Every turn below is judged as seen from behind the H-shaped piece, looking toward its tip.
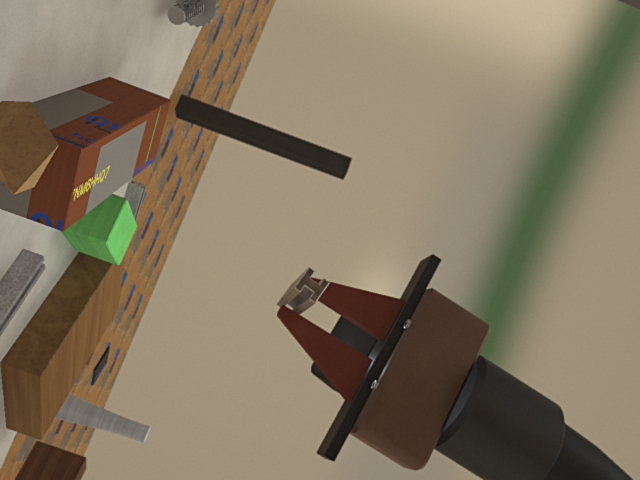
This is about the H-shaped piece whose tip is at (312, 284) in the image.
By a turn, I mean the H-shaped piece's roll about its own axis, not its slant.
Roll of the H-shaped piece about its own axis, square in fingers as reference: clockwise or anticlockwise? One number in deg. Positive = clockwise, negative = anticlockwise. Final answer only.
-5
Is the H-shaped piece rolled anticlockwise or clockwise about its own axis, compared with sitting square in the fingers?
Anticlockwise
